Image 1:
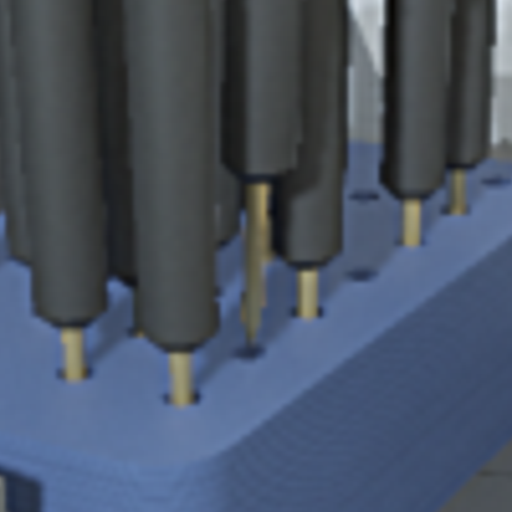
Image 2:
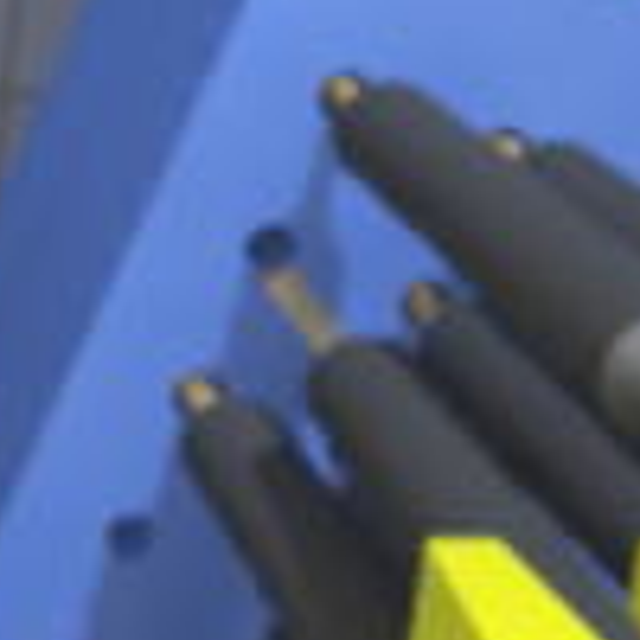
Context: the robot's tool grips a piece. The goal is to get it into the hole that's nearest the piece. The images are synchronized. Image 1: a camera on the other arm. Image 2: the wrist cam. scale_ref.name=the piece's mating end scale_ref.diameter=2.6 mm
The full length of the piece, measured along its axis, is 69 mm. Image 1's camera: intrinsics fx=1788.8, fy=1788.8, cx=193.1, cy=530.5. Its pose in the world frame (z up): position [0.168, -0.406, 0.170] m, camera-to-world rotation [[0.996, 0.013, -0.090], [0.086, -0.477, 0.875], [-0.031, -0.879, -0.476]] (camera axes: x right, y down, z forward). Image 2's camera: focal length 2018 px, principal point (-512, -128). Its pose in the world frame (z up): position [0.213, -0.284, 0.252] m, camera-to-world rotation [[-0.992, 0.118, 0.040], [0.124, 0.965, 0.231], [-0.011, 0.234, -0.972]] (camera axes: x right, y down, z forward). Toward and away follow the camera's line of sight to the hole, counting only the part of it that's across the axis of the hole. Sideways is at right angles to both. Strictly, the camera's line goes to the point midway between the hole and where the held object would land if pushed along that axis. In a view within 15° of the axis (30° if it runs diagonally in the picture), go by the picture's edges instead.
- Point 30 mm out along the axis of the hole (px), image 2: (417, 415)
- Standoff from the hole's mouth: 0.2 mm
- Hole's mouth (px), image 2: (270, 248)
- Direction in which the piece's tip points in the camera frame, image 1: [-0.02, 0.86, 0.50]
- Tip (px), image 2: (269, 265)
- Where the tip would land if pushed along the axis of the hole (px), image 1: (250, 348)
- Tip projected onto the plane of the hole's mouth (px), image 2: (269, 264)

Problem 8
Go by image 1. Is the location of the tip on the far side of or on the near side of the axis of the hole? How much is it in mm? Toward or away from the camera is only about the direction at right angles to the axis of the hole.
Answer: Far side, 1.5 mm

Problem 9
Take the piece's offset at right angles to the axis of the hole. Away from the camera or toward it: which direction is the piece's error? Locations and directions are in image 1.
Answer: Away from the camera.
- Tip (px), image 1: (250, 346)
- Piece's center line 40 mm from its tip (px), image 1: (263, 23)
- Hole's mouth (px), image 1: (248, 352)
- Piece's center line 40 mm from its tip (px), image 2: (444, 495)

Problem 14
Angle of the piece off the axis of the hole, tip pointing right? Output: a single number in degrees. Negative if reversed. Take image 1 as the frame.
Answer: -3
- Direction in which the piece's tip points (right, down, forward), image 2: [0.07, -0.21, 0.97]
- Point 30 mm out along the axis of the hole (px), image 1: (243, 112)

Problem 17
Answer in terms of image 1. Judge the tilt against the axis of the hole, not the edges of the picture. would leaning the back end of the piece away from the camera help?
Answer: yes

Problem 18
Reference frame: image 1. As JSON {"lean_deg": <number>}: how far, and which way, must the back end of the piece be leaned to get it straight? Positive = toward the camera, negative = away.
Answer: {"lean_deg": -2}

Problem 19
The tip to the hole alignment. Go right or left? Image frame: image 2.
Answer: Right

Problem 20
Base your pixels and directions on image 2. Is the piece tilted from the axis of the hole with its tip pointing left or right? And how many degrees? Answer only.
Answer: Right, 2 degrees

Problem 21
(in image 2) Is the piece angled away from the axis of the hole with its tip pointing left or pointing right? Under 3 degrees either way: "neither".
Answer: neither
